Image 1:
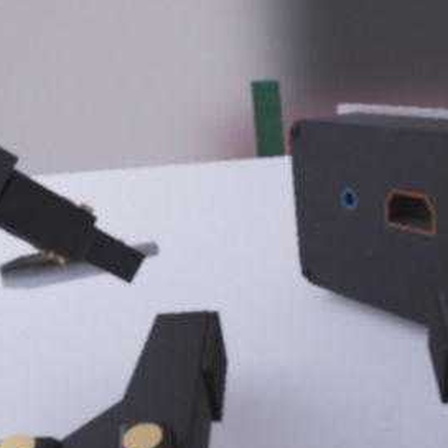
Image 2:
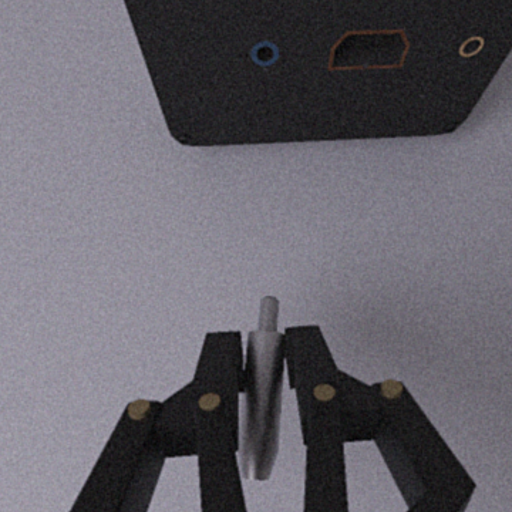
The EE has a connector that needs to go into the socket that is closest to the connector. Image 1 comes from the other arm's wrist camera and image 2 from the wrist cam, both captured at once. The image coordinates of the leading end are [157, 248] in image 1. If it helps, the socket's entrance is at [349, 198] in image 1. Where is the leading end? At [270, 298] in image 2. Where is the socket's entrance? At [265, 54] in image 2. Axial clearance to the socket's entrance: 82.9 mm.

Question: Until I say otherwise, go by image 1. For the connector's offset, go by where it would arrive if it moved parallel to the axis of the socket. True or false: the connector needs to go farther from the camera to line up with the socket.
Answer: False
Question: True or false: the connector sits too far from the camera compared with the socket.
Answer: True
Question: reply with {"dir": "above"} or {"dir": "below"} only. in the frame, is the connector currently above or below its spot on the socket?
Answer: {"dir": "below"}
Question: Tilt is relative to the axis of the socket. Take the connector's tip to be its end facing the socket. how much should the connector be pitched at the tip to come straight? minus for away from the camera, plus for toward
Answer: -8°
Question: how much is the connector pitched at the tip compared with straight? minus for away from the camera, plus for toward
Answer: +8°
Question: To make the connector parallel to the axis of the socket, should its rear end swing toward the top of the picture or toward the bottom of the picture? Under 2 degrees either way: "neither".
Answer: down
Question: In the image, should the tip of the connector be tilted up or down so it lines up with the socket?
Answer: up
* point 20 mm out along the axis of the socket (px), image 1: [310, 207]
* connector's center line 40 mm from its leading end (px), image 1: [33, 270]
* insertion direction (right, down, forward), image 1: [0.76, -0.26, 0.60]
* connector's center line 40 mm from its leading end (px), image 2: [258, 440]
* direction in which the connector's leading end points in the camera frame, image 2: [0.07, -0.97, 0.24]
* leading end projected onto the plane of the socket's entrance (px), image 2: [252, 62]
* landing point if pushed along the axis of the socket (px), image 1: [342, 205]
